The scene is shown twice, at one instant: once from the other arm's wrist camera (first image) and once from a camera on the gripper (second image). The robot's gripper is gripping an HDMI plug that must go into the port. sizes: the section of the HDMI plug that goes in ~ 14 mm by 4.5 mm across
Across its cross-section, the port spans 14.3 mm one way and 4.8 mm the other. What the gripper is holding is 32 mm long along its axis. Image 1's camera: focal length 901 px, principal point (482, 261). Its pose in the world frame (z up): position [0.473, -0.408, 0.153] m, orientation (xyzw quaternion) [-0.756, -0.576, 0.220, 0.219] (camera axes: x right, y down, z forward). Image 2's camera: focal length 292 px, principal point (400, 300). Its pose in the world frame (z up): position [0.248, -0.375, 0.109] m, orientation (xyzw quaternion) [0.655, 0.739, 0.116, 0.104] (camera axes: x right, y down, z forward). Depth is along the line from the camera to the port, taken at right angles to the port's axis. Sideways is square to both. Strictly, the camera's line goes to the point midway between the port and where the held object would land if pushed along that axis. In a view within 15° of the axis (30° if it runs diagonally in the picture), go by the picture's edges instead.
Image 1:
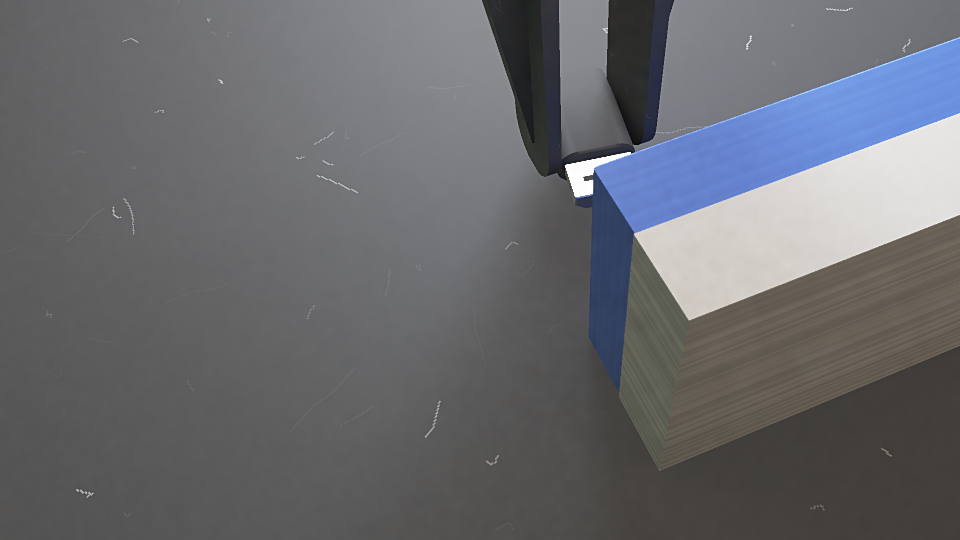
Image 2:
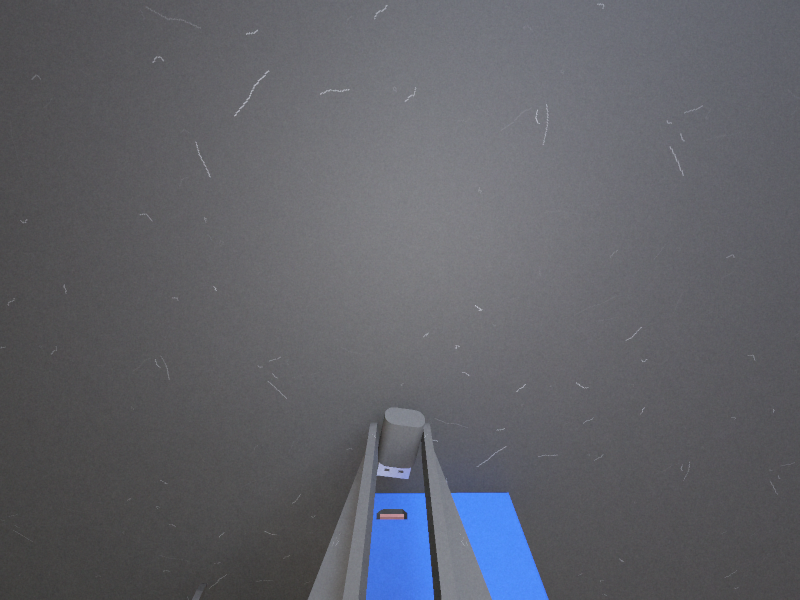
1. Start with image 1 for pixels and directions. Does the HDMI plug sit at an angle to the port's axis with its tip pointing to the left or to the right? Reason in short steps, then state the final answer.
Tip at (608, 197)
30 mm back along its center line: (571, 92)
If it were straight, that would be at (549, 104)
The difference has a component of 25.4 px to the right
At about 4.55 px/mm, that's 25.4 / 4.55 = 5.6 mm
Its rear end leans asin(5.6 / 30) = 11° that way, so its tip points to the left
Answer: Left
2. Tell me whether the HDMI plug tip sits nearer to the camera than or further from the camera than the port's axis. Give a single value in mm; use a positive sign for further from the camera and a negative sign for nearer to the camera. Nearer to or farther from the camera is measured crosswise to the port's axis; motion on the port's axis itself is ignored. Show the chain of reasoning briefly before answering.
Image 1: tip at (608, 197), port at (658, 274)
Image 2: tip at (392, 472), port at (392, 514)
Let g be the gap along the axis, d the offset away from image 1's camera, and s the offset to the right in image 1
s ≈ -0.2 mm
In image 1 it looks 18.5 mm out along the axis: 0.88 g - 0.48 d = 18.5
In image 2 it looks 14.8 mm out along the axis: 0.59 g + 0.74 d - 0.34 s = 14.8
Solving: g = 22.2 mm, d = 2.2 mm
Answer: 2.2
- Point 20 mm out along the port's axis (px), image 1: (611, 200)
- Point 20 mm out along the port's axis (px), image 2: (391, 481)
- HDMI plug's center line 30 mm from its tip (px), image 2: (404, 421)
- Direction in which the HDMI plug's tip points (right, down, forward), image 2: [-0.17, 0.92, 0.36]
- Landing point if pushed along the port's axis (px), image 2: (393, 509)
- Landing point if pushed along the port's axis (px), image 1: (660, 279)
